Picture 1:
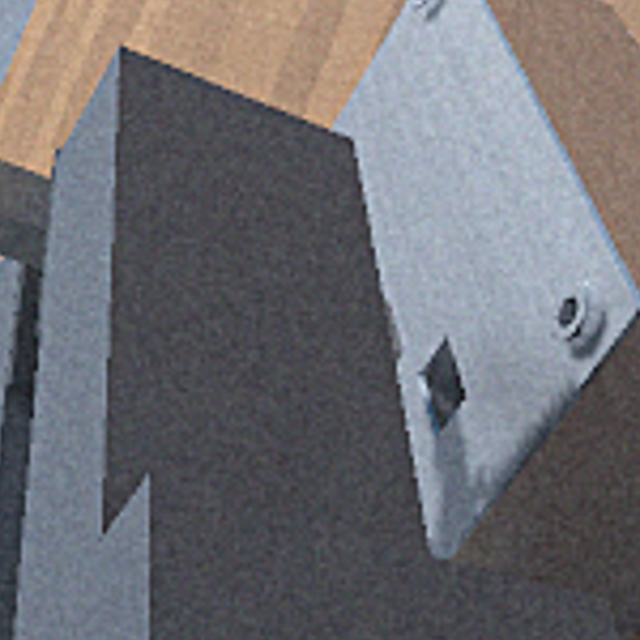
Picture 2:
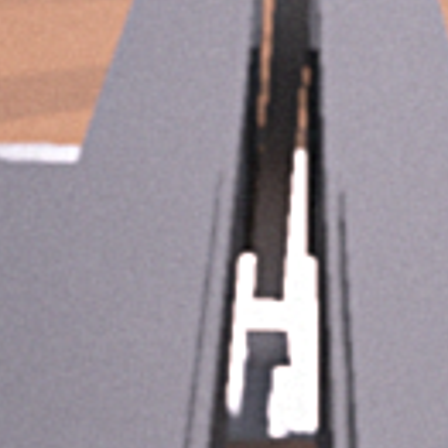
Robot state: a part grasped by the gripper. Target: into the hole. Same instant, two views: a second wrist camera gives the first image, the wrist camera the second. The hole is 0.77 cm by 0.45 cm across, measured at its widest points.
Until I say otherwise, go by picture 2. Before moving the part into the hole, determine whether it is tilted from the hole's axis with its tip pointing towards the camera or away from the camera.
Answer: Away
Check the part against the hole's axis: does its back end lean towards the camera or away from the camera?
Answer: Towards
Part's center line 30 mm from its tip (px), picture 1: [85, 237]
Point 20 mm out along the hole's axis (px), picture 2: [274, 177]
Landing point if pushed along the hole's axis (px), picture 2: [267, 327]
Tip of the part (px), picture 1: [384, 341]
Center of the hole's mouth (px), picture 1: [441, 386]
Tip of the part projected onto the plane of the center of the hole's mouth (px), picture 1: [432, 356]
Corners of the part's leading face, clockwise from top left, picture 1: [389, 300], [404, 354], [379, 383], [366, 329]
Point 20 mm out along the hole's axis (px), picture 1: [243, 323]
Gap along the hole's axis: 5.2 mm
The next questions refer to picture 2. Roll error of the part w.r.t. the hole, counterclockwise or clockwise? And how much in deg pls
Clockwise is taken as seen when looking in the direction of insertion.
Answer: Clockwise, 4 deg
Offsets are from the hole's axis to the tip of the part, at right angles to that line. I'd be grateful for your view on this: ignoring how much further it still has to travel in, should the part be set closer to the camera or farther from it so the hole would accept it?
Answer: closer
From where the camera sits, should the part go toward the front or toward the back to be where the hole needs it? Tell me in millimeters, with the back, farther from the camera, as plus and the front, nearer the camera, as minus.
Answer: -4.2 mm
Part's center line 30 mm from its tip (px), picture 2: [288, 34]
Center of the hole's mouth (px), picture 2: [268, 347]
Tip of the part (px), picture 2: [268, 285]
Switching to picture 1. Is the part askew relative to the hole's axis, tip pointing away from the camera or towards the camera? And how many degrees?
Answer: Away, 3 deg
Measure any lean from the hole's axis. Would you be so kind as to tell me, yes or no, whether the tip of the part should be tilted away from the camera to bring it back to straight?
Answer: No
